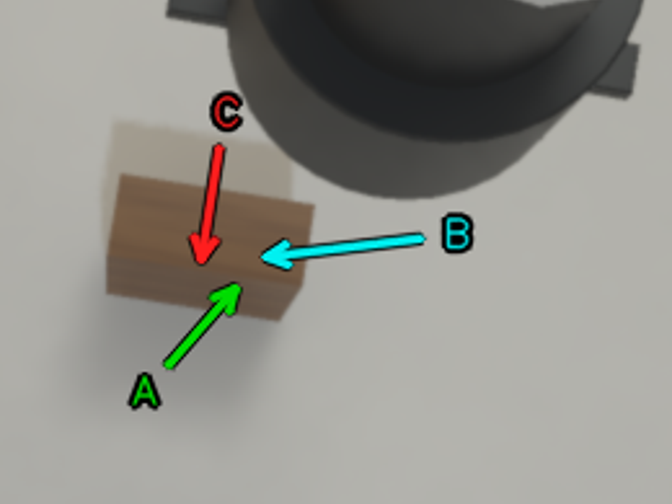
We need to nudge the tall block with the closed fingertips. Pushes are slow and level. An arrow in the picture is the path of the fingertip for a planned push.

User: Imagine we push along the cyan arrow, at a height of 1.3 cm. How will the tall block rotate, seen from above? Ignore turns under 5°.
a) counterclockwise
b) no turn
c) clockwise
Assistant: b

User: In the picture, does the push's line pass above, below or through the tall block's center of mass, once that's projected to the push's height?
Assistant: Through it

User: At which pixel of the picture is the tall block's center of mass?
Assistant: (204, 251)

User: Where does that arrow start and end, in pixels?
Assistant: From (420, 238) to (266, 257)
